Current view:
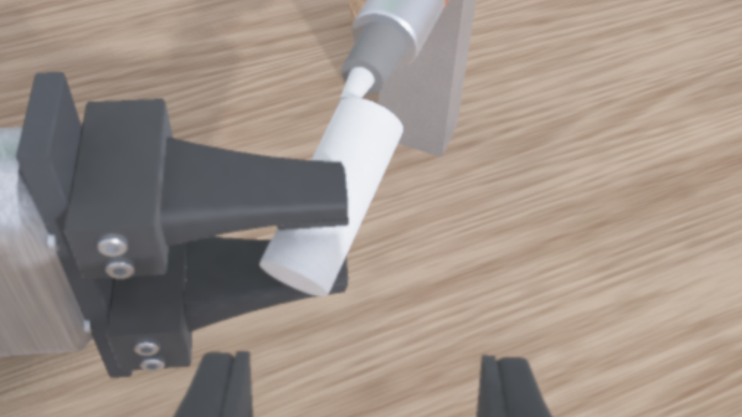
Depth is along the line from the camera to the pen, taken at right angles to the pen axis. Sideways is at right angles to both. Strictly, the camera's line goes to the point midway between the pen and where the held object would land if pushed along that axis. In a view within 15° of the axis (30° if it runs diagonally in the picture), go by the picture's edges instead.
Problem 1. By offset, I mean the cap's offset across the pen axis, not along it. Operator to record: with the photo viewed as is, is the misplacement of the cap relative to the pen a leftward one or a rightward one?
Rightward
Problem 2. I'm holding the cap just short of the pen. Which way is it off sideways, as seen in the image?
Right.
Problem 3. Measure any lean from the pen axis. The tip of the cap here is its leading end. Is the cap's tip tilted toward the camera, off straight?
Yes.
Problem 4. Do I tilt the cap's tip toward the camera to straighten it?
No.
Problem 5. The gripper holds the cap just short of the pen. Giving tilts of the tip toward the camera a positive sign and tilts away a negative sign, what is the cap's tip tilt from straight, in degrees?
+16.5°
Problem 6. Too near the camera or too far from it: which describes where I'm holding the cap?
Too near the camera.
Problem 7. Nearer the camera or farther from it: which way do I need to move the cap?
Farther from it.
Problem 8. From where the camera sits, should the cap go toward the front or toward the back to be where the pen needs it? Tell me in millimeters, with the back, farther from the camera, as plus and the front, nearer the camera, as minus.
+3.3 mm
